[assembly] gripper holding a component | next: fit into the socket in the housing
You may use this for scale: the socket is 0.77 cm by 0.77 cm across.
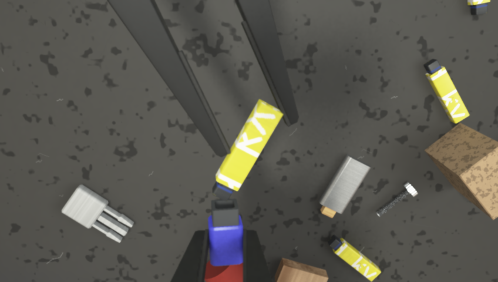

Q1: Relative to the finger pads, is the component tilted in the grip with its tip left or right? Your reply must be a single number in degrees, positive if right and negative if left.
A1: -54

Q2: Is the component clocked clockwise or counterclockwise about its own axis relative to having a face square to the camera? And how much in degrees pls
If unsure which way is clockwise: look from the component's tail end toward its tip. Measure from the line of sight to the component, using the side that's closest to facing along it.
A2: Hard to tell from this view: somewhere between 5° counterclockwise and 33° counterclockwise. A closer look or another angle would help.

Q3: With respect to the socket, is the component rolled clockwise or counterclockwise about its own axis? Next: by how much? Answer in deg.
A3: Can't tell exactly from this view: probably between 23° clockwise and 5° counterclockwise. I'd look again from closer, or from another side.

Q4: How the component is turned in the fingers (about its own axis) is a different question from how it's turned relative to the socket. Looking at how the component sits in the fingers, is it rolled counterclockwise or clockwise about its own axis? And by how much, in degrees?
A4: Hard to tell from this view: somewhere between 12° clockwise and 16° counterclockwise. A closer look or another angle would help.

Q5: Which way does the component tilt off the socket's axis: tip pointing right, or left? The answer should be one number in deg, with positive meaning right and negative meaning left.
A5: -30

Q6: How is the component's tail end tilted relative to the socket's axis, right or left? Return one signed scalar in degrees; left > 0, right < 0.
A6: -30
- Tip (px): [219, 194]
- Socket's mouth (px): [224, 204]
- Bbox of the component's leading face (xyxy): [211, 187, 227, 202]
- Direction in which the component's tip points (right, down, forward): [-0.49, 0.84, 0.21]
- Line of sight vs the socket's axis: 66°
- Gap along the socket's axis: 4 mm
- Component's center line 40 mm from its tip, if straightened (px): [216, 95]
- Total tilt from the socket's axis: 30°
